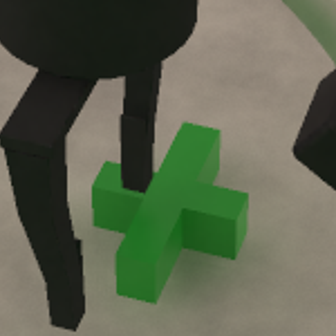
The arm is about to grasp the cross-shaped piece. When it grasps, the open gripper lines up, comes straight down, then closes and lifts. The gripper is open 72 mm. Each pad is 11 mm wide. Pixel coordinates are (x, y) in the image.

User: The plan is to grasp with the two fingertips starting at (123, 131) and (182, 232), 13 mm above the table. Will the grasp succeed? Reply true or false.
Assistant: false
